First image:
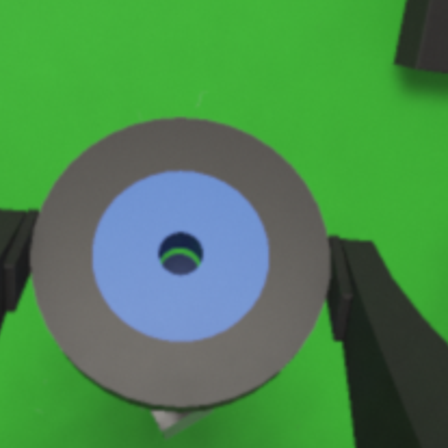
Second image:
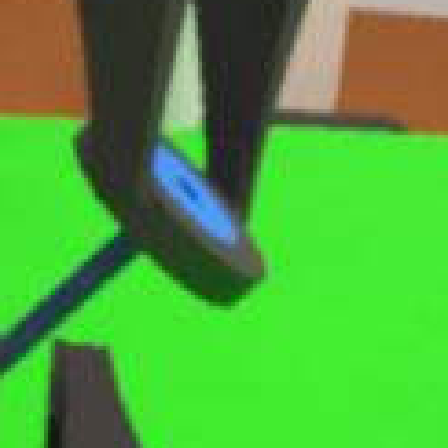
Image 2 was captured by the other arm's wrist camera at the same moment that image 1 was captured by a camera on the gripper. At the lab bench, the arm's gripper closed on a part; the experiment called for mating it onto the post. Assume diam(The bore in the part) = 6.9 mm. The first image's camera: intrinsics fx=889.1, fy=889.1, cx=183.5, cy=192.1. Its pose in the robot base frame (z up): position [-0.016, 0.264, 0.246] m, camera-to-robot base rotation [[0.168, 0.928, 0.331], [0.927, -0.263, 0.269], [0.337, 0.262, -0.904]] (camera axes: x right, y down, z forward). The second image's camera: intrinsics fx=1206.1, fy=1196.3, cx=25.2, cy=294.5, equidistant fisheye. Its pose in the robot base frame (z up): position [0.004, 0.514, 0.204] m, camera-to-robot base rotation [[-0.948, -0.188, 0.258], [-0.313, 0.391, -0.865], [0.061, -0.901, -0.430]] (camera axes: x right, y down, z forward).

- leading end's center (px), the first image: (179, 269)
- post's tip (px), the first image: (179, 272)
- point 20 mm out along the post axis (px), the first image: (181, 236)
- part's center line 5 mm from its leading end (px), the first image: (180, 260)
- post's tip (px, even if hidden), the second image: (146, 227)
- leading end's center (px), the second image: (153, 220)
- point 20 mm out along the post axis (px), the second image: (221, 160)
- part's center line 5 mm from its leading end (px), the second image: (172, 203)
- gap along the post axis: 2 mm
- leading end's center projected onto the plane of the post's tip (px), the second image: (145, 227)
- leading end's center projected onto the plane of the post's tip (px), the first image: (179, 272)
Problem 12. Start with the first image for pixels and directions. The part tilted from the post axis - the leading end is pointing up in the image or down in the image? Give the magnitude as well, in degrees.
0 deg
